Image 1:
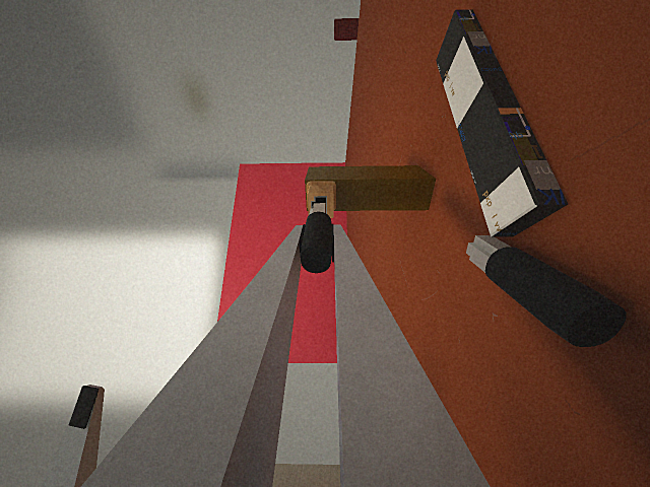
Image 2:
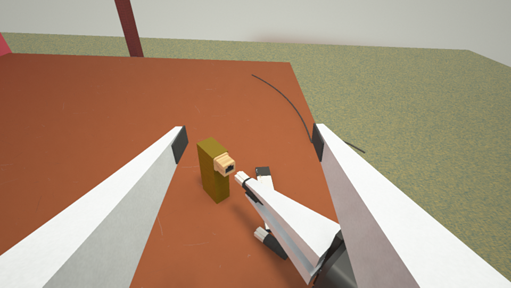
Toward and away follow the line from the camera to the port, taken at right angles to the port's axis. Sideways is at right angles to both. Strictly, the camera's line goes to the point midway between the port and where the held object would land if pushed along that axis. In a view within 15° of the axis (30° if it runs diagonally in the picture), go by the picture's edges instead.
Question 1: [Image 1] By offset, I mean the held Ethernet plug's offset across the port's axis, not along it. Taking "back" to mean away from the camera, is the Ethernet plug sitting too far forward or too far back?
too far forward

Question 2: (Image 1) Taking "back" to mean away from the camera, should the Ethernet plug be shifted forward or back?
back

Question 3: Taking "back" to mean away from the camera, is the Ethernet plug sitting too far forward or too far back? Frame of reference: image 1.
too far forward
